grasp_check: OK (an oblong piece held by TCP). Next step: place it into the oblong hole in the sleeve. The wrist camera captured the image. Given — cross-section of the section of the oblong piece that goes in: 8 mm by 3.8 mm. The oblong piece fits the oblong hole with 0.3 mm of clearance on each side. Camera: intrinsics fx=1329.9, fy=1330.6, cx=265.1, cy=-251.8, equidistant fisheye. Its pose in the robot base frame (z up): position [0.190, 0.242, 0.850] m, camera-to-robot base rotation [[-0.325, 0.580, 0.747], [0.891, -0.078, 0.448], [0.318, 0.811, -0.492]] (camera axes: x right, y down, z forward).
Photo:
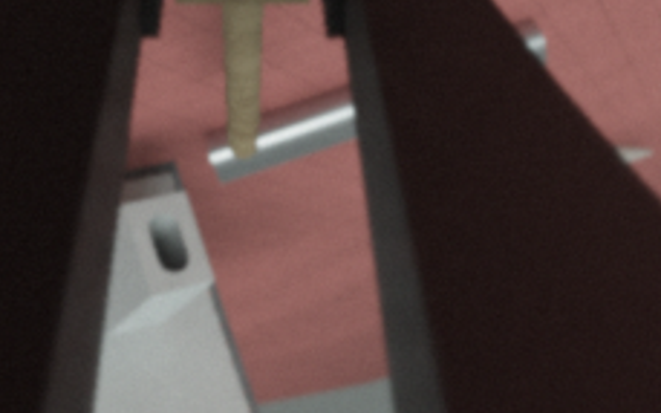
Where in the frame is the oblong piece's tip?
(242, 128)
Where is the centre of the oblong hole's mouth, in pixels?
(168, 243)
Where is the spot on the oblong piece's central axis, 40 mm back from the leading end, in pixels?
(242, 22)
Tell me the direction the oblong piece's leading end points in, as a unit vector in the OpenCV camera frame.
[-0.02, 0.52, 0.85]
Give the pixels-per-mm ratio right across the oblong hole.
7.1
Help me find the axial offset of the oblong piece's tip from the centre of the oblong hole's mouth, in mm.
20.9 mm
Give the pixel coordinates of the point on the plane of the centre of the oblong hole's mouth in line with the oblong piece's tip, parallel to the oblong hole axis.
(197, 178)
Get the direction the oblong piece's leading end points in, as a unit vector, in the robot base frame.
[0.95, 0.33, 0.00]
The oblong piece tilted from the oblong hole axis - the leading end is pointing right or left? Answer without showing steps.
Right
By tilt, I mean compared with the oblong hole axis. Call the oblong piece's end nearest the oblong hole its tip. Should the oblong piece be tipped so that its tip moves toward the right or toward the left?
Its tip should move toward the left.
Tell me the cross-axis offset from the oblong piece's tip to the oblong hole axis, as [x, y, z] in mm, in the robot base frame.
[0.1, -7.0, 8.1]
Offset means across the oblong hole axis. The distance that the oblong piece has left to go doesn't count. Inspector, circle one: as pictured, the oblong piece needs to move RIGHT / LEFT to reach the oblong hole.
Left
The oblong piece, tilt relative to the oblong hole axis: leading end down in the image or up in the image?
Up
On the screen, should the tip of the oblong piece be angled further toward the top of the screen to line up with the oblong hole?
No
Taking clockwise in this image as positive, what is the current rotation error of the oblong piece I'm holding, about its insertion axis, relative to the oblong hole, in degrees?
+18°
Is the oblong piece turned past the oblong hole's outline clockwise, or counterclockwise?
clockwise
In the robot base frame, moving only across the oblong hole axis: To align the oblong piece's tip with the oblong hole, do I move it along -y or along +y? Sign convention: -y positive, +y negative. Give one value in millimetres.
7.0
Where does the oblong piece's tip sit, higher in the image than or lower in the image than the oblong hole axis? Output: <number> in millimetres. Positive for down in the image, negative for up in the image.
-9.9
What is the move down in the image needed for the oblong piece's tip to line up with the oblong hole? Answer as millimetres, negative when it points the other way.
9.9
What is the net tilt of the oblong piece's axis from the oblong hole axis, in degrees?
19 degrees
